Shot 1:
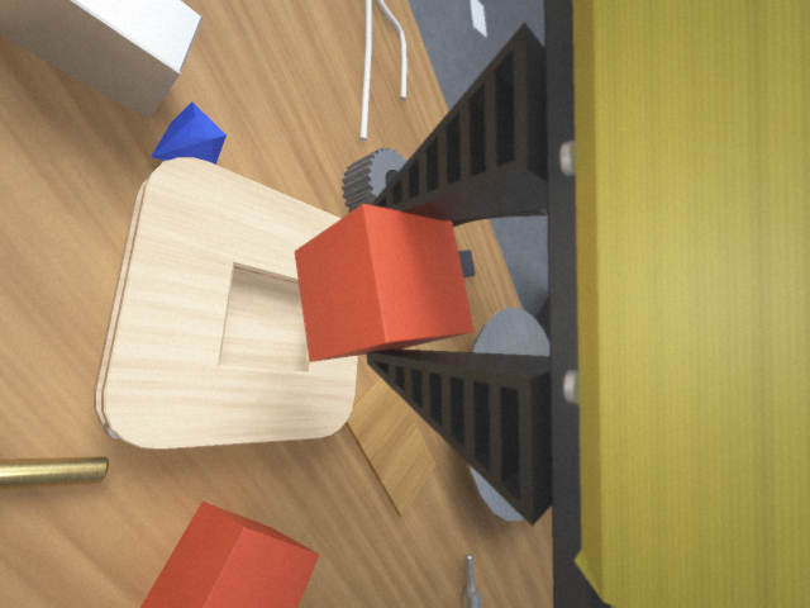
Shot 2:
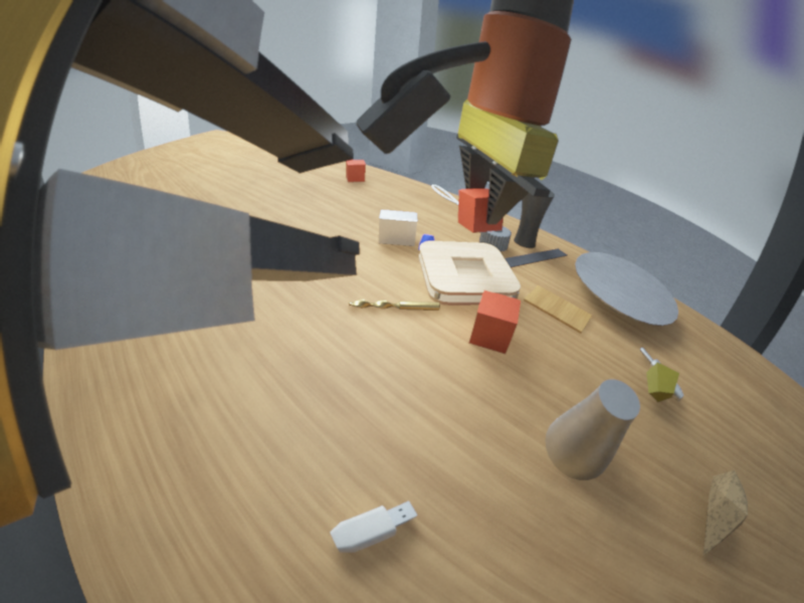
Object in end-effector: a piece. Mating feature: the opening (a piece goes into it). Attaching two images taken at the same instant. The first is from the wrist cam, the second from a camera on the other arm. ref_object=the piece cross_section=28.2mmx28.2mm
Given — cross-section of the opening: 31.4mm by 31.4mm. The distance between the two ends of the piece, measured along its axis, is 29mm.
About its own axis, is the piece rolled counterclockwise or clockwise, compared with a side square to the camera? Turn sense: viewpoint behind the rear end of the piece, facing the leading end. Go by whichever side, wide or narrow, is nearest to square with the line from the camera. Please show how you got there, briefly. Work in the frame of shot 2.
Across its leading end, its midline runs from (464, 227) to (493, 225)
Square to the camera, that would run from (463, 224) to (496, 227)
So it's rolled about 31° counterclockwise
Answer: counterclockwise
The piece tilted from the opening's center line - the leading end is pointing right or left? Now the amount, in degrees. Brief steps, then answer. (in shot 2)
Leading end at (479, 226)
20 mm back along its center line: (481, 203)
If it were straight, that would be at (483, 204)
The difference has a component of 2.9 px left
At about 1.22 px/mm, that's 2.9 / 1.22 = 2.4 mm
Its rear end leans asin(2.4 / 20) = 7° that way, so its leading end points right
Answer: right, 7°
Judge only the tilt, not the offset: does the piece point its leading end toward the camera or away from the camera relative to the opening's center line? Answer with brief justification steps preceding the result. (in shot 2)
If it were straight, the piece would be seen about 67° from end-on
It's seen about 72° from end-on
Its rear end leans 72 - 67 = 5° away from the camera, so its leading end points toward the camera
Answer: toward
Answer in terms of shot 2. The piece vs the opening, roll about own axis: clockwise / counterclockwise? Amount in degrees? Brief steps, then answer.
Across its leading end, its midline runs from (464, 227) to (493, 225)
Matched to the opening, that would run from (463, 226) to (495, 226)
So it's rolled about 11° counterclockwise
Answer: counterclockwise, 11°
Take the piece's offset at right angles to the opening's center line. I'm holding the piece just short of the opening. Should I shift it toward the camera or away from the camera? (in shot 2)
I should shift it toward the camera.
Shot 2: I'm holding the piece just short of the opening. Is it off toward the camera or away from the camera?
It's off away from the camera.
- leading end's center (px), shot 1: (347, 304)
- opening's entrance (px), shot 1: (275, 321)
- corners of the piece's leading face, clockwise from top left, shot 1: (293, 251), (378, 258), (394, 350), (309, 362)
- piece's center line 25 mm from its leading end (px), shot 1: (410, 278)
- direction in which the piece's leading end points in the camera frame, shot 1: [-0.67, 0.23, 0.70]
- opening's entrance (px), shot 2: (472, 266)
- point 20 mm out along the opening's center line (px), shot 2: (476, 246)
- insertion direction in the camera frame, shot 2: [-0.06, 0.79, 0.61]
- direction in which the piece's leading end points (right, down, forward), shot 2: [0.03, 0.85, 0.52]
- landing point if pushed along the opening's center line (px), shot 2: (471, 265)
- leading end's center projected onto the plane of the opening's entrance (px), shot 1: (275, 316)
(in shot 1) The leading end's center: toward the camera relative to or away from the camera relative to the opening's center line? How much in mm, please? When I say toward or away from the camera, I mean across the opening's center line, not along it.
away, 0.5 mm
